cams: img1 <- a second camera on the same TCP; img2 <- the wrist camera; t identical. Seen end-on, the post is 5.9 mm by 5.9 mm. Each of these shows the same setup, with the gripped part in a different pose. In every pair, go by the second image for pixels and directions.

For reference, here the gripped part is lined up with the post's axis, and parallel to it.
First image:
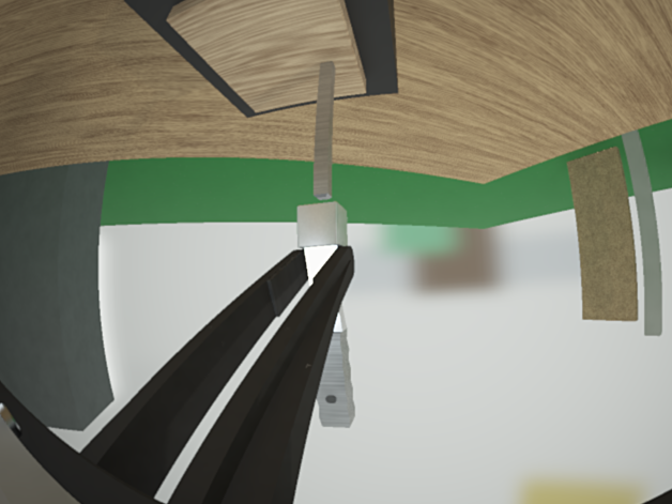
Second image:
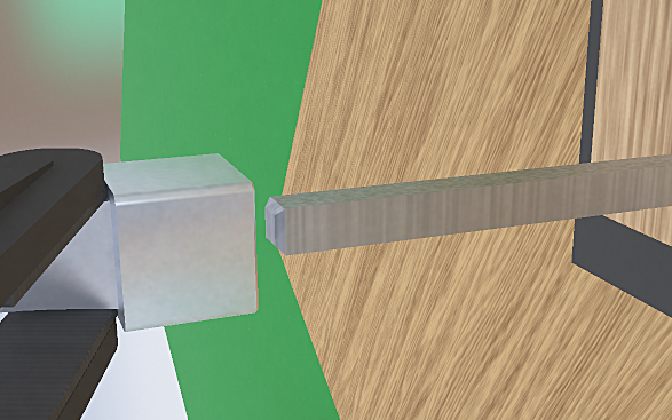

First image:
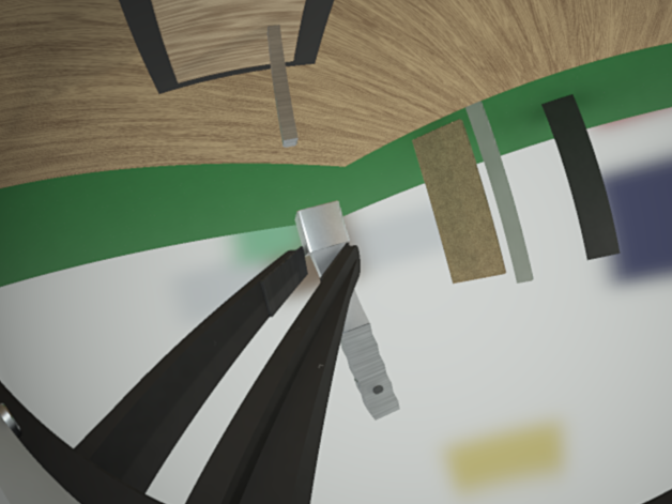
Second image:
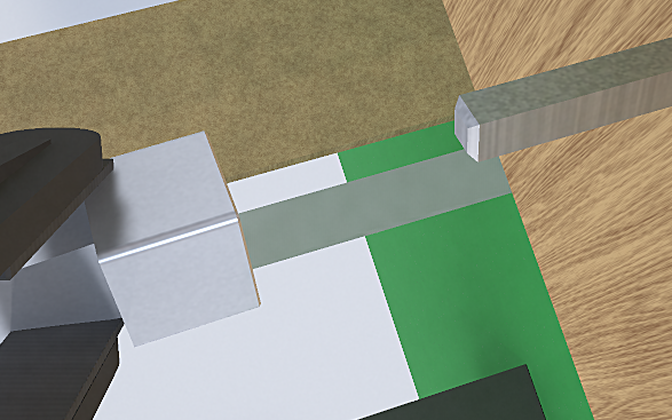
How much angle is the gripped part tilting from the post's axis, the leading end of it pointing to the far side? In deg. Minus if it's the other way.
-1

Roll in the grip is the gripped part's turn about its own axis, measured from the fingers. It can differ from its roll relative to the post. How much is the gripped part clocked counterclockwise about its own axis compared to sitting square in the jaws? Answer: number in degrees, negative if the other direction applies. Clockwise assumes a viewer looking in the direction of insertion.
-26

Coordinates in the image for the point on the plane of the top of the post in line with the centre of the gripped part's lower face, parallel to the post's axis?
(459,154)

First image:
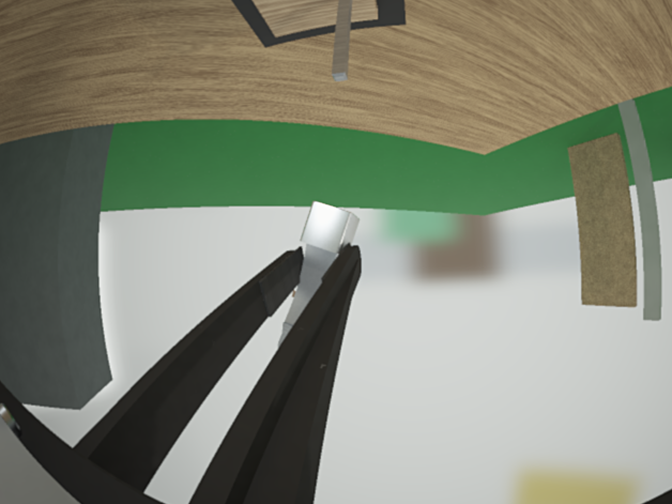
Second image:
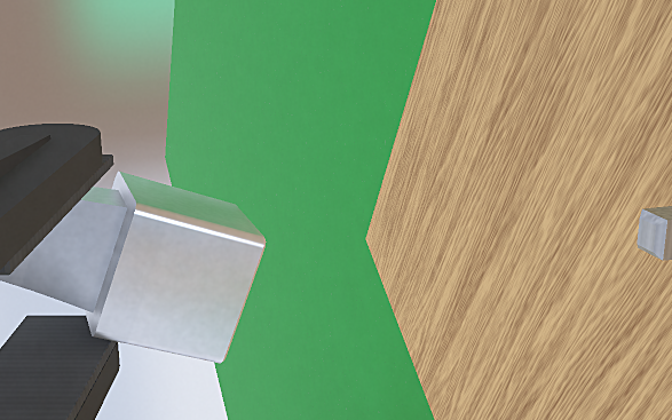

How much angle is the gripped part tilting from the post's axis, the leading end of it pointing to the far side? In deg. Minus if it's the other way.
8

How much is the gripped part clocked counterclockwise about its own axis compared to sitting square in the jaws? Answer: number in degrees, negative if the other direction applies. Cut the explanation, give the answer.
0

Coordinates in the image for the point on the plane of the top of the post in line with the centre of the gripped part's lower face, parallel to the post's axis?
(646,235)
